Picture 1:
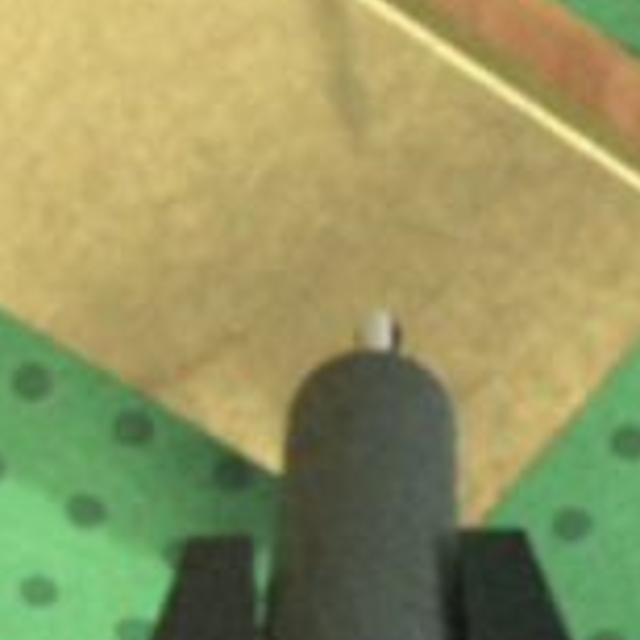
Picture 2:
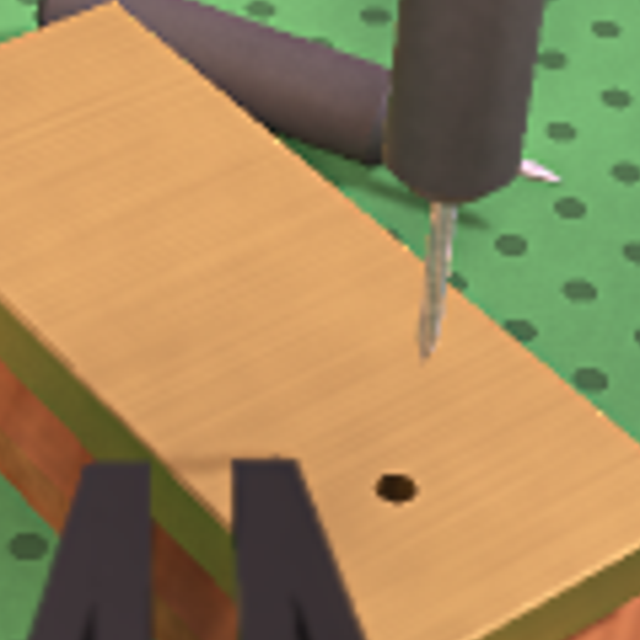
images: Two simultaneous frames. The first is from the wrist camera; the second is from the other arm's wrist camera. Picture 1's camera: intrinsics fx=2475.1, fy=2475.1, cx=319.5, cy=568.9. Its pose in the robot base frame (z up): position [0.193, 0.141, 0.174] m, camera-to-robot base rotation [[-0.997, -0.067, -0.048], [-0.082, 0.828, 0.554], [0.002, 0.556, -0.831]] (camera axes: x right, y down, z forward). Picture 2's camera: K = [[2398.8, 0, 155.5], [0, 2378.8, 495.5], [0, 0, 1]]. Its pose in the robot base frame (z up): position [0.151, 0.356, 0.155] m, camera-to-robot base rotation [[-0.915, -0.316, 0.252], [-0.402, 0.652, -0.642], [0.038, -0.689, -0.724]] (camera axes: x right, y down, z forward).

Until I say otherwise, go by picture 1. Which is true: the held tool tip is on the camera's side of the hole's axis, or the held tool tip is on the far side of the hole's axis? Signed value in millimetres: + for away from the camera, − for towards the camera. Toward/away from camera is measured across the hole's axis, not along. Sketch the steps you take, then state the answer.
Picture 1: tip at [377, 309], hole at [378, 338]
Picture 2: tip at [424, 363], hole at [395, 488]
Let g be the gap along the axis, d the offset away from picture 1's camera, and s the offset to the right in picture 1
s ≈ 0.0 mm
In picture 1 it looks -2.0 mm out along the axis: 0.48 g + 0.88 d = -2.0
In picture 2 it looks 10.2 mm out along the axis: 0.7 g - 0.71 d - 0.07 s = 10.2
Solving: g = 7.9 mm, d = -6.6 mm
So: -6.6

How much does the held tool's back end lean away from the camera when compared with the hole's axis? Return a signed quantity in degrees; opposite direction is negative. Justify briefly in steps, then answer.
If it were straight, the held tool would be seen about 28° from end-on
It's seen about 22° from end-on
Its back end leans 28 - 22 = 6° towards the camera, so its tip points away from the camera
So: -6
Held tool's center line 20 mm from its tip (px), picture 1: [370, 433]
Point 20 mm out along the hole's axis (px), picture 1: [384, 487]
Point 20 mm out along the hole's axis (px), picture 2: [425, 302]
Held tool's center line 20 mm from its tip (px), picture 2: [452, 148]
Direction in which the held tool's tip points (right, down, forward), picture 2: [-0.03, 0.77, 0.64]
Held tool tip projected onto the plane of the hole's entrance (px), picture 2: [412, 433]
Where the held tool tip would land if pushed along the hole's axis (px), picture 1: [374, 256]
